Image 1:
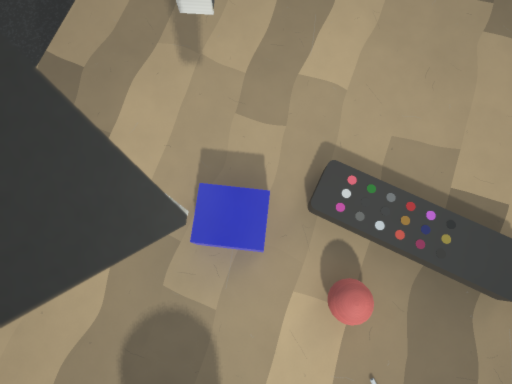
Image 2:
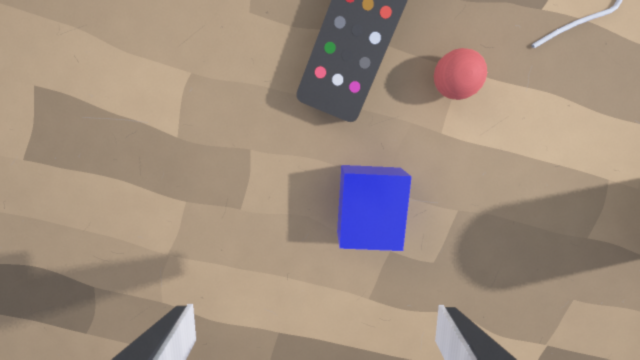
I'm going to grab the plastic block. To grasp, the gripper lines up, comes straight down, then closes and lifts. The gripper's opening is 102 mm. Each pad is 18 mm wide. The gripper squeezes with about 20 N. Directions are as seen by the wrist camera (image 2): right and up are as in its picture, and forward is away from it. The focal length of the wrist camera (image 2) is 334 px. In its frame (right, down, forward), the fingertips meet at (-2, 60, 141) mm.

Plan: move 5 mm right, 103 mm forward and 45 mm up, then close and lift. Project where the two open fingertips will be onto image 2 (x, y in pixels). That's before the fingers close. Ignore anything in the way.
(254, 200) and (394, 201)

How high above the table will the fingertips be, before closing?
8 mm

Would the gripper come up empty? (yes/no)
yes

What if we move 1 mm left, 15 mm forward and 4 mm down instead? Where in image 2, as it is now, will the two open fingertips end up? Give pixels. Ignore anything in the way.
(204, 315) and (422, 316)

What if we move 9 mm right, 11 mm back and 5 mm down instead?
(207, 347) and (469, 347)

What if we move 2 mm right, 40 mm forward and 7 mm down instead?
(225, 303) and (414, 303)

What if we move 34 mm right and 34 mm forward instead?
(284, 293) and (478, 294)
